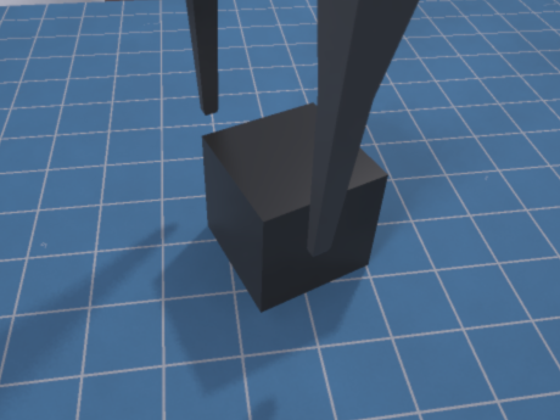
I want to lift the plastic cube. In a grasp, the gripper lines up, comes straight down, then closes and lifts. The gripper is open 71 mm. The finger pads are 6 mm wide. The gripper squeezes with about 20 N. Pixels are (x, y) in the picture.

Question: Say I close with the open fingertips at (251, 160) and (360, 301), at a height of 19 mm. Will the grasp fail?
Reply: No
